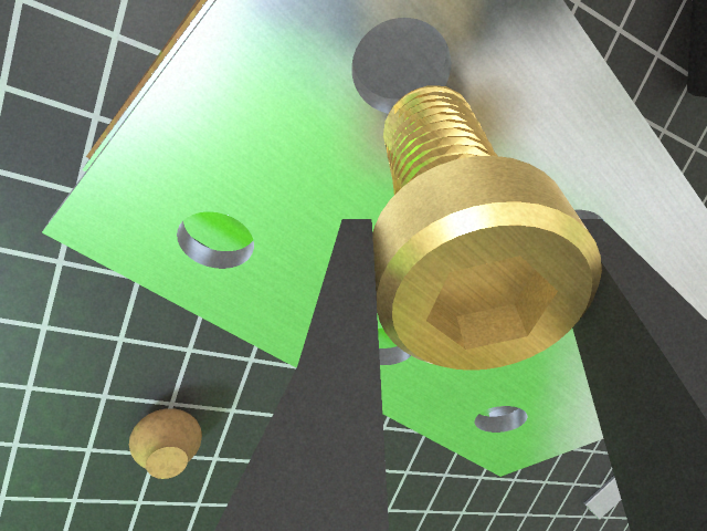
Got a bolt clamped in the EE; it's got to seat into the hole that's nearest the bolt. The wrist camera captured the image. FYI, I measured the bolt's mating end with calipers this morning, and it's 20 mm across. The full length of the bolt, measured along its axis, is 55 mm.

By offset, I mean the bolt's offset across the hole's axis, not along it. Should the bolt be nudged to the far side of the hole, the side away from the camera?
No

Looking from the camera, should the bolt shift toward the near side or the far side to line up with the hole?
Near side

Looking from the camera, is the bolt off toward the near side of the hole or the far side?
Far side

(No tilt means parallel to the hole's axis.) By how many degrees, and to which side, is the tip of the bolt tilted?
3.7° to the left

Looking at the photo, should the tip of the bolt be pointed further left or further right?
It should be pointed further right.

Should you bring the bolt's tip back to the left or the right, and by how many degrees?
The right, 3.7°

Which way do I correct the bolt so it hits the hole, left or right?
left

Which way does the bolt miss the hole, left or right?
right

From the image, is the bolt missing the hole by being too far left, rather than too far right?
No

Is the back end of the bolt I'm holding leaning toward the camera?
Yes.

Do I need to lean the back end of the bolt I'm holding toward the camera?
No.
